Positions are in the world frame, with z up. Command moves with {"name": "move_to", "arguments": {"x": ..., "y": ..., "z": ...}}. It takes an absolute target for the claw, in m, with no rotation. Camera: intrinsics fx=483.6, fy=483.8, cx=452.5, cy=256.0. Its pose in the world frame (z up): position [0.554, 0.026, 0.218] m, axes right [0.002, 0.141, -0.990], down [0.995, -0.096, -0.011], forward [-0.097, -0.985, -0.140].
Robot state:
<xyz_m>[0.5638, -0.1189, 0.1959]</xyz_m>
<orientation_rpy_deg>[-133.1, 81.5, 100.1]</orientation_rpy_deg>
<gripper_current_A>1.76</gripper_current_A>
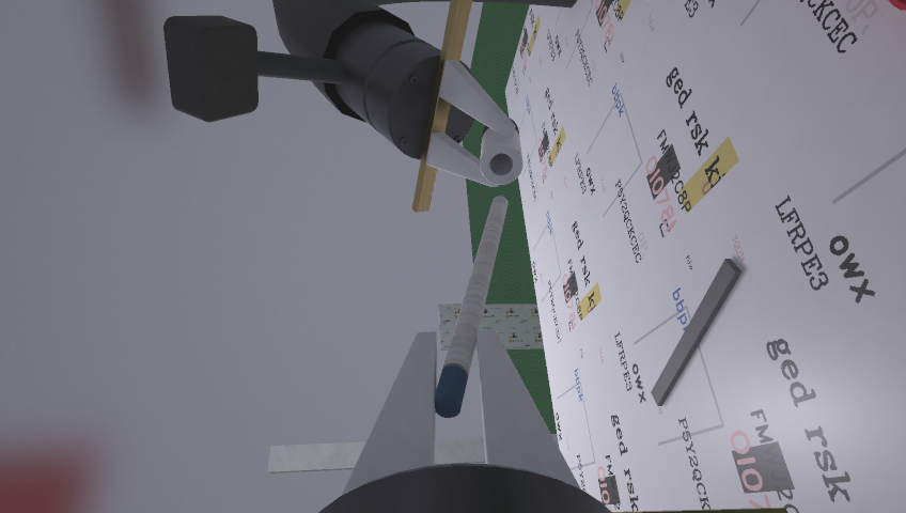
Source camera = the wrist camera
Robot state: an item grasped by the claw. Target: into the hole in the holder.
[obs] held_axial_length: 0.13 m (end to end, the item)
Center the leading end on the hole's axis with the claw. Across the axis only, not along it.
{"name": "move_to", "arguments": {"x": 0.5533, "y": -0.1113, "z": 0.1981}}
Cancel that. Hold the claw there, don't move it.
{"name": "move_to", "arguments": {"x": 0.5638, "y": -0.1189, "z": 0.1959}}
